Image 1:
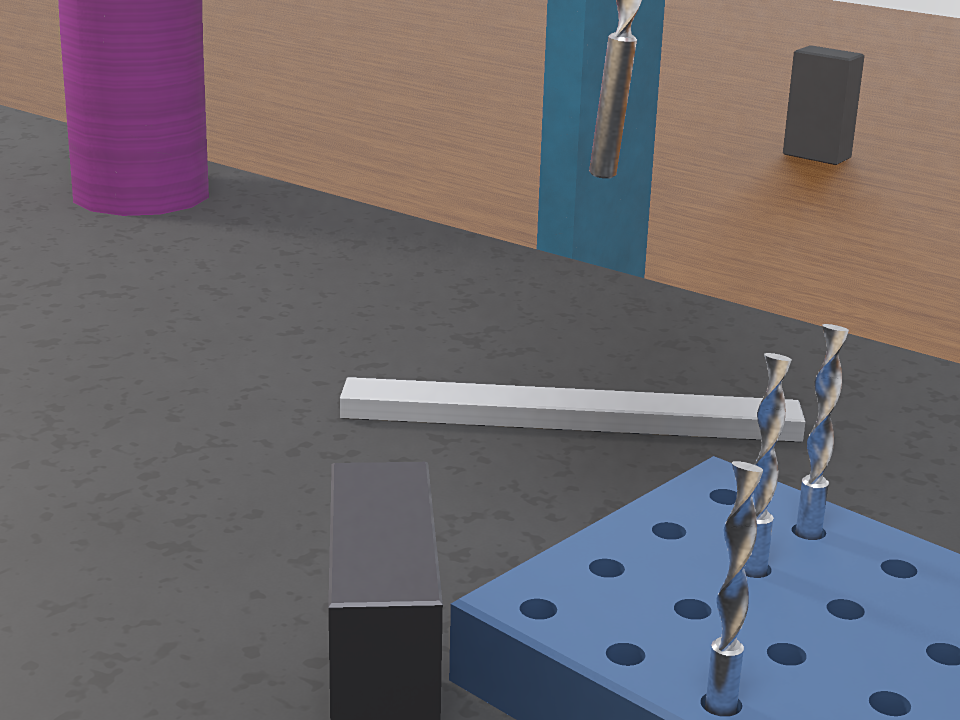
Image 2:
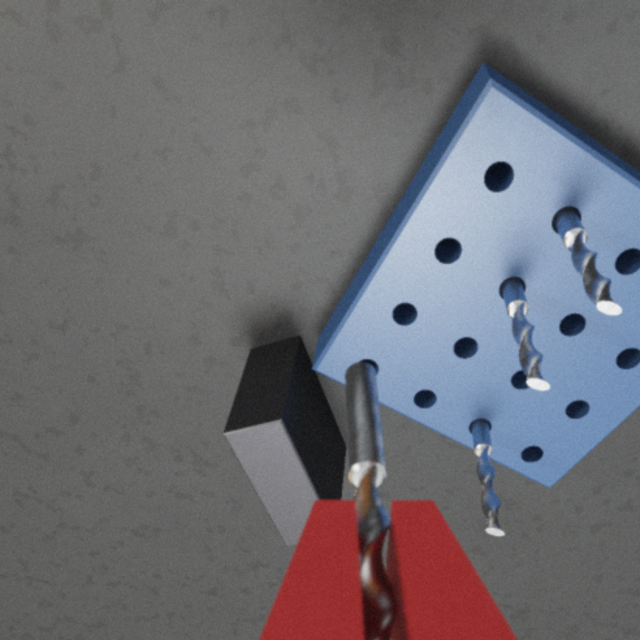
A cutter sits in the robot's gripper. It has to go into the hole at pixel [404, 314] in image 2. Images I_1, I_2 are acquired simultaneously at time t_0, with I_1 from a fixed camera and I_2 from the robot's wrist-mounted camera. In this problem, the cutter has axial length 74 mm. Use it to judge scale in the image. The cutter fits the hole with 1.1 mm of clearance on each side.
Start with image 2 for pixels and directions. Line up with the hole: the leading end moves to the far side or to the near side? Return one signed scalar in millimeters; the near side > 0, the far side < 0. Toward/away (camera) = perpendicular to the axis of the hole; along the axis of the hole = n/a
-31.9

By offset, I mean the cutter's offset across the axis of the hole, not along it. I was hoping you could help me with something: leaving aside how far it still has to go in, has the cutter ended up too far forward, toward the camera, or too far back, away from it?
forward

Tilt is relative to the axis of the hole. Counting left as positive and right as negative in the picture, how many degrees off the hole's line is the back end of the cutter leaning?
-5°

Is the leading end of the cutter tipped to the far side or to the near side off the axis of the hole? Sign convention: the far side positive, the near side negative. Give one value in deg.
0
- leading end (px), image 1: [602, 175]
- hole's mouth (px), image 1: [606, 568]
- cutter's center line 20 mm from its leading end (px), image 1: [614, 92]
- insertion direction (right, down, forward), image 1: [-0.03, 0.92, 0.40]
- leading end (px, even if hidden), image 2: [360, 373]
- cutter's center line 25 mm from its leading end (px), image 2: [365, 448]
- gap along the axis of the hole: 87.4 mm
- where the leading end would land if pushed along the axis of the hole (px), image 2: [373, 218]
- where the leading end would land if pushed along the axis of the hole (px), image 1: [582, 499]
